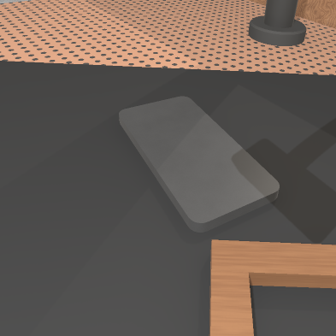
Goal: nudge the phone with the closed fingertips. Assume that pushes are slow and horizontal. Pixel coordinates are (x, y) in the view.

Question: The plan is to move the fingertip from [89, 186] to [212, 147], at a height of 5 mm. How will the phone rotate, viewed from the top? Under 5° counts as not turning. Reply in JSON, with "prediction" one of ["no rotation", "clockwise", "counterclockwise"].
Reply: {"prediction": "counterclockwise"}
